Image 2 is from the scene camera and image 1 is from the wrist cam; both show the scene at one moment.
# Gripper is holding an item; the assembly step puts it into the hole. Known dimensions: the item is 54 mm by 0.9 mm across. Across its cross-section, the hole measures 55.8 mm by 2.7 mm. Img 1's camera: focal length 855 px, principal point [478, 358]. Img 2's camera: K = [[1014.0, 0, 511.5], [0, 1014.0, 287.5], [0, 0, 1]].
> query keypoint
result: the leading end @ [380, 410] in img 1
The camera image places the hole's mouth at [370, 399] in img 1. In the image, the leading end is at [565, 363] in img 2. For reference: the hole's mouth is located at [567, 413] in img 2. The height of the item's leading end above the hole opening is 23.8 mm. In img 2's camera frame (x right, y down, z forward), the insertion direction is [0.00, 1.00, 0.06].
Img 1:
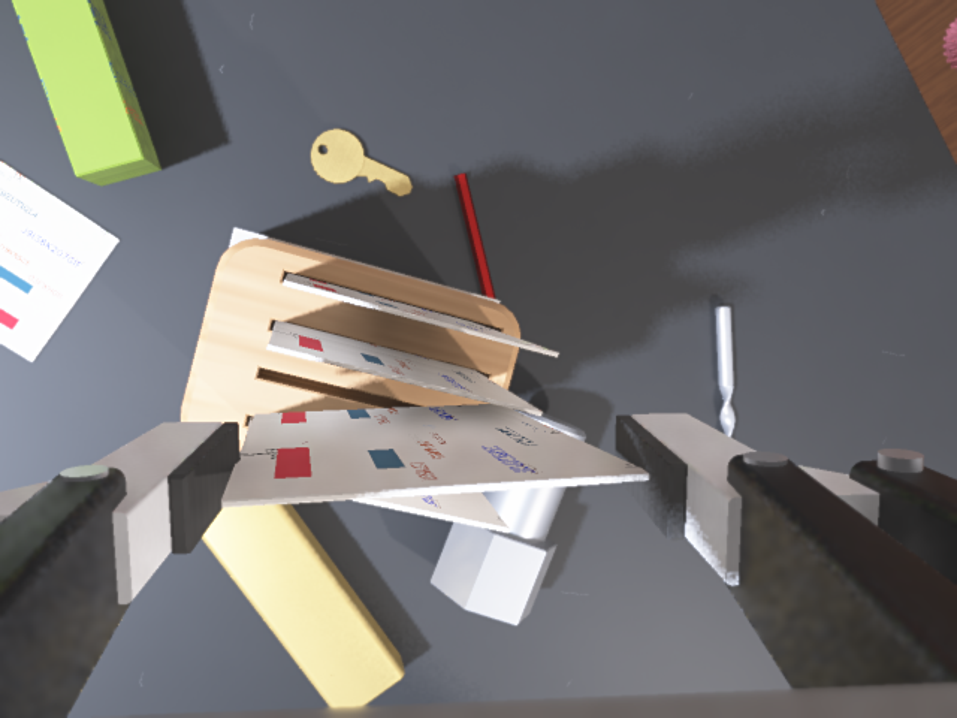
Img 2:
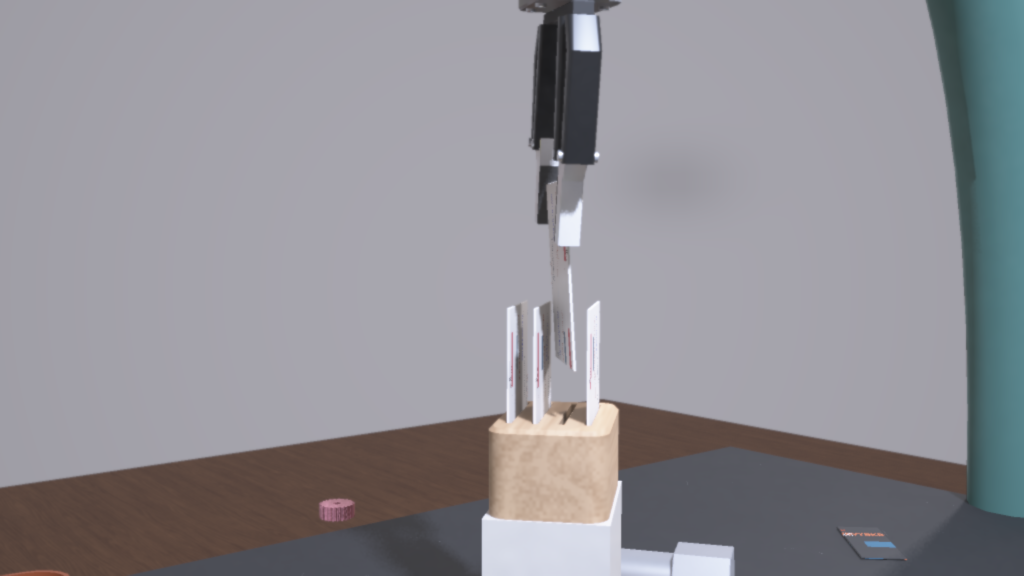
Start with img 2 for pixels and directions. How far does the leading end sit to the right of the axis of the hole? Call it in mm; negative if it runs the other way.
-1.4
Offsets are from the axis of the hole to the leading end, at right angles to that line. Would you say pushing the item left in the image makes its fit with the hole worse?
Yes
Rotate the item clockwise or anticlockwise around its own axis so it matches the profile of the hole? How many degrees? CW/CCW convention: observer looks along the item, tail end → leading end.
16° clockwise
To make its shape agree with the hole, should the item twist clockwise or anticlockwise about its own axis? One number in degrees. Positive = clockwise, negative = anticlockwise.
16
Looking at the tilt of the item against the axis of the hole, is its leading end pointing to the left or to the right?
Right
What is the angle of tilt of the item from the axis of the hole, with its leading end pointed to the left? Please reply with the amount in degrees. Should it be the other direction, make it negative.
-3
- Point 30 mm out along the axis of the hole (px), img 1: [382, 421]
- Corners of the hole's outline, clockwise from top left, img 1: [259, 367], [477, 419], [475, 429], [256, 378]
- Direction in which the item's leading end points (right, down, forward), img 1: [-0.21, -0.06, 0.98]
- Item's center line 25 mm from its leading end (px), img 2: [562, 311]
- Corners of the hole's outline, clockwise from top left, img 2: [571, 403], [576, 403], [563, 424], [557, 424]
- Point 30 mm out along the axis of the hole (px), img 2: [568, 350]
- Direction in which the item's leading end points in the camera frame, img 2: [0.06, 1.00, 0.06]
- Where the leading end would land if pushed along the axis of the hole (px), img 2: [564, 413]
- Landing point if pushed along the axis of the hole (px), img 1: [371, 394]
